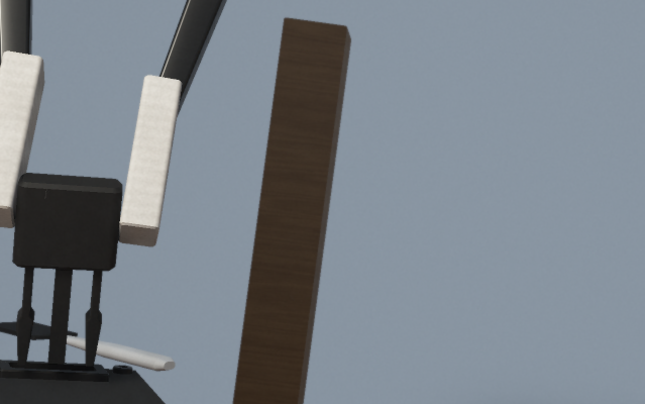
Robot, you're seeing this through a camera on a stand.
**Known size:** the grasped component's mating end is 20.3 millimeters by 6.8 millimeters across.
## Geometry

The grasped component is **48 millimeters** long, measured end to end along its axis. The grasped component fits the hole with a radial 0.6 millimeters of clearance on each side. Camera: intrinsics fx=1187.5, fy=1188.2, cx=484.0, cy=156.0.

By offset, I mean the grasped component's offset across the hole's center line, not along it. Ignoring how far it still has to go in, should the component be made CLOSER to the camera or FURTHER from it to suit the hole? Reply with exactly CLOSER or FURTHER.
FURTHER
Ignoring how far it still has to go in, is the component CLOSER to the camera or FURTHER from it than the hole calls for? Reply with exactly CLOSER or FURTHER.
CLOSER
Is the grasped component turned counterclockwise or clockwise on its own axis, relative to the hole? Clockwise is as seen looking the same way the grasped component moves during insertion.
Clockwise
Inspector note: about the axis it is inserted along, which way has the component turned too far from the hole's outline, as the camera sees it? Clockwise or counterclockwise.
clockwise
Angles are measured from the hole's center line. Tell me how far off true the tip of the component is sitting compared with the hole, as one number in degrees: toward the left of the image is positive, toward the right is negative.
-3°
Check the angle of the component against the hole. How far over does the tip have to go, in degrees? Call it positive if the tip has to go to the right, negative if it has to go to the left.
-3°
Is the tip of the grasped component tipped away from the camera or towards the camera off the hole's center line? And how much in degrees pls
15° away
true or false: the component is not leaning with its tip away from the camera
false
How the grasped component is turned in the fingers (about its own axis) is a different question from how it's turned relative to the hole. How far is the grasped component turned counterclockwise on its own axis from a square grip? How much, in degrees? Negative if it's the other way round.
5
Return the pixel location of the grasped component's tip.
(56, 359)
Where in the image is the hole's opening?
(53, 366)
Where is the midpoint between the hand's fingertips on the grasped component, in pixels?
(66, 226)
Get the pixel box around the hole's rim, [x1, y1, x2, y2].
[8, 361, 97, 371]
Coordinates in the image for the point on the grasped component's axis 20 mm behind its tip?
(62, 287)
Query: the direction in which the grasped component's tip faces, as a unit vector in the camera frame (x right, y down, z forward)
[-0.17, 0.96, 0.24]
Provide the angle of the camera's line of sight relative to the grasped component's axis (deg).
64
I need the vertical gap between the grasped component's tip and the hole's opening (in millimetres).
3
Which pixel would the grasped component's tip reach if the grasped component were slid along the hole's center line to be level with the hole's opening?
(54, 372)
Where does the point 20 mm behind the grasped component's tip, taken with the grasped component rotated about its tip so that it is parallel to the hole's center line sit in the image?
(67, 281)
